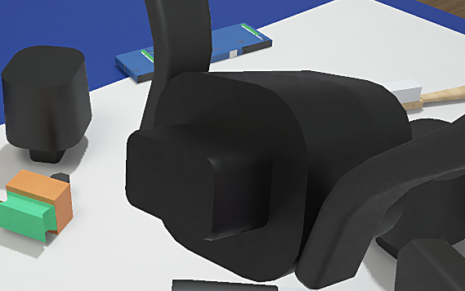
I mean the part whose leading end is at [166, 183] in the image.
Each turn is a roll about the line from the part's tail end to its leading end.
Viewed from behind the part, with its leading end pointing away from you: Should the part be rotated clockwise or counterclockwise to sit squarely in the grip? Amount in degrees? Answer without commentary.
Counterclockwise, 18.6°
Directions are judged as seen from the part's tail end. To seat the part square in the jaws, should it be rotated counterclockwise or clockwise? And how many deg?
Counterclockwise, 18.6°
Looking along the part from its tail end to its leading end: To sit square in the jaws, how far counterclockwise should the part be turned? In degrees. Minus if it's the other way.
+18.6
